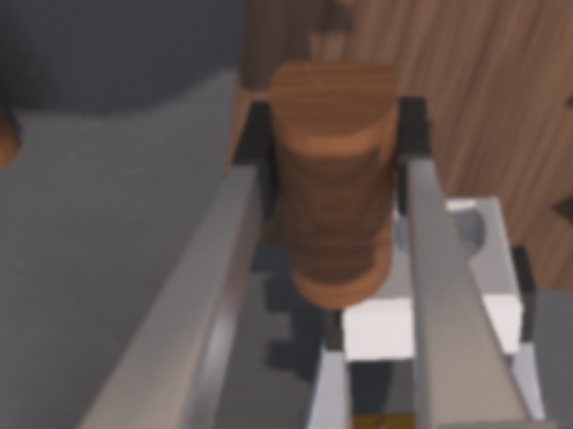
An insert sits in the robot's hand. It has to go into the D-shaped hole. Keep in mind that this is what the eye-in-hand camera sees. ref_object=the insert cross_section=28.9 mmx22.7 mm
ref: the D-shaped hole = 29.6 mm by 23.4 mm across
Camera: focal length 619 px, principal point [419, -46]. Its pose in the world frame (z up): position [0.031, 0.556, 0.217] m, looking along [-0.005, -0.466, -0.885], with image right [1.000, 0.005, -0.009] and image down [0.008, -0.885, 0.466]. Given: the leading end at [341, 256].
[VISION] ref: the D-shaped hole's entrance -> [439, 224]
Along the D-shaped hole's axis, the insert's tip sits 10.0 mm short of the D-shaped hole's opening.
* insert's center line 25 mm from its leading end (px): [339, 202]
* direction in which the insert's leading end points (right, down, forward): [-0.04, 0.84, 0.54]
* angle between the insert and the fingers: 79°
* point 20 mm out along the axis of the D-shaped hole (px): [440, 175]
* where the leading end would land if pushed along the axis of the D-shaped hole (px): [343, 282]

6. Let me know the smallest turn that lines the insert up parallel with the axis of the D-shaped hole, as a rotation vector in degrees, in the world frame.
[-11, 0, 2]

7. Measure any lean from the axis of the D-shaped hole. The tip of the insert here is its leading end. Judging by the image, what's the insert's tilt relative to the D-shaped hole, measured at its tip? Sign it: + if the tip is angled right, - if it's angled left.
-2°

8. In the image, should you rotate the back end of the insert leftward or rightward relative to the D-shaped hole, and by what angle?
Leftward, 2°

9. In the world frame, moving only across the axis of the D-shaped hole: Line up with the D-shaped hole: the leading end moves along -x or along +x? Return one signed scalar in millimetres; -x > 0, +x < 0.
-28.4

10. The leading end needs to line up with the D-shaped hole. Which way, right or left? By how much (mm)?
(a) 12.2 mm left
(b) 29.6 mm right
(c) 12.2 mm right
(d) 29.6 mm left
b

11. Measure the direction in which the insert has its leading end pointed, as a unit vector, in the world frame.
[-0.04, -1.00, -0.09]

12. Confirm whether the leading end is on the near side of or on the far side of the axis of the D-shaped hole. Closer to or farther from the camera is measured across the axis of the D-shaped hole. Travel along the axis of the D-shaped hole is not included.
near side

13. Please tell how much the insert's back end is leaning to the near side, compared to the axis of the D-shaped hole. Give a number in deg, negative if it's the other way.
11

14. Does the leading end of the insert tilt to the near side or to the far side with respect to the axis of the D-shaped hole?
far side
